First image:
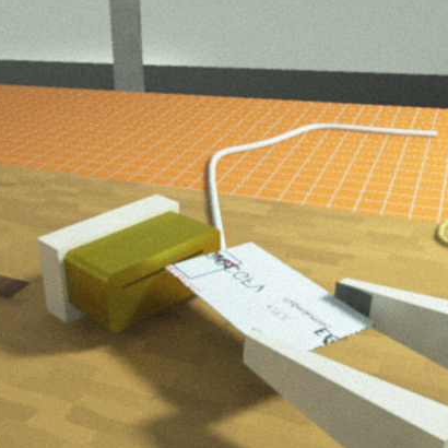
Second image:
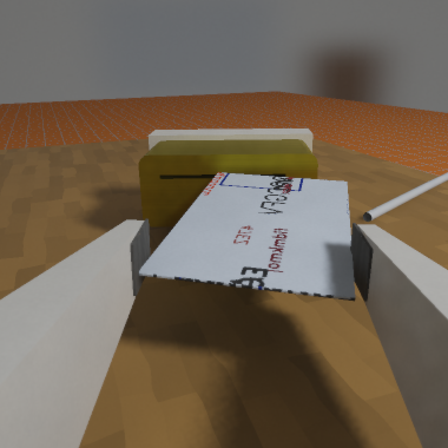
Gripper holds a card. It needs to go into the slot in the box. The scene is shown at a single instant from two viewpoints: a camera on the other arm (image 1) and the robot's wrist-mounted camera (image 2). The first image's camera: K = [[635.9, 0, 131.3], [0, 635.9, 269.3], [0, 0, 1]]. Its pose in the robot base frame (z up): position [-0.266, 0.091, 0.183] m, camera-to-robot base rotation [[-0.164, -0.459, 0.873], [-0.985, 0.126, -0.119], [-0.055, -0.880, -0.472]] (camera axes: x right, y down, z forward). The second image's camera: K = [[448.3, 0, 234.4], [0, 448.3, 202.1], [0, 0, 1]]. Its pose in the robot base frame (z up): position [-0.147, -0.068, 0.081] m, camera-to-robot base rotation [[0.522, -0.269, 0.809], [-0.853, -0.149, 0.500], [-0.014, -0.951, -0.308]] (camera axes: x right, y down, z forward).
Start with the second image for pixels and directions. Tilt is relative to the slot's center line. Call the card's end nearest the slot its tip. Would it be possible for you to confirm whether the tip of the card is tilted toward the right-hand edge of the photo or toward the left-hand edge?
It is tilted toward the right-hand edge.

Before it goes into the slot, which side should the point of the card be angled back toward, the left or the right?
It should be angled back toward the left.

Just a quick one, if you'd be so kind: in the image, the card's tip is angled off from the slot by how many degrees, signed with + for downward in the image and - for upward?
-4°

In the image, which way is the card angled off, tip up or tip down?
Tip up

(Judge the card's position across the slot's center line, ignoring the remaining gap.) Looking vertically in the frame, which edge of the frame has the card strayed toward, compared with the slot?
The top edge

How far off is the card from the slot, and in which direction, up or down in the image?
1.5 mm up

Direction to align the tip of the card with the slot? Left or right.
Left

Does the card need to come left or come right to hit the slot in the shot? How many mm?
Left, 24.8 mm

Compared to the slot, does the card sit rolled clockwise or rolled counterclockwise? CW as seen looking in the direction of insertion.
Clockwise
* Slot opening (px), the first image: (164, 268)
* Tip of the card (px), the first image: (209, 254)
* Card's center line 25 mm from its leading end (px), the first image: (239, 276)
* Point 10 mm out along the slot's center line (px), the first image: (178, 275)
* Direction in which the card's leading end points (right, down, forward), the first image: [-0.49, -0.44, 0.75]
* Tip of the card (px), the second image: (280, 177)
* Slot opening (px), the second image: (222, 176)
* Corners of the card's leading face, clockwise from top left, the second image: (221, 172), (343, 181), (343, 183), (221, 174)
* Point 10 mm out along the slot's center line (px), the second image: (221, 182)
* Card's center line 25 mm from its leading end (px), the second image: (273, 198)
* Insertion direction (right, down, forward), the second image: [0.02, -0.31, 0.95]
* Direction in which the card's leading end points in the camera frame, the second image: [0.21, -0.36, 0.91]
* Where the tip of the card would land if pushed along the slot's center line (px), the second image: (279, 173)
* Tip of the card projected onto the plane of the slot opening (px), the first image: (199, 250)

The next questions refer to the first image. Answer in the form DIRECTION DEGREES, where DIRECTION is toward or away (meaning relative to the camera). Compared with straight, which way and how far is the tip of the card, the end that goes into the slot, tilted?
away 7

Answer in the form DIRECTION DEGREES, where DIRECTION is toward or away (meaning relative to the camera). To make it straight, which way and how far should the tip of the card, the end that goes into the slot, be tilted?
toward 7
